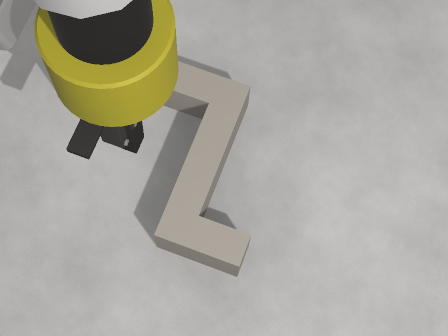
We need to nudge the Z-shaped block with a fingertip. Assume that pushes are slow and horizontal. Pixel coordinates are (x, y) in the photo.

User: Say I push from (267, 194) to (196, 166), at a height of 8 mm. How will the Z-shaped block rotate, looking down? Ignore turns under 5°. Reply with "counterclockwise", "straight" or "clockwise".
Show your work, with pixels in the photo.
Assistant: In the photo, it goes mostly left.
The center of mass is at (204, 166).
The push's line passes through the center of mass.
Pushing left, through the center of mass, slides it with almost no turn.
Answer: straight
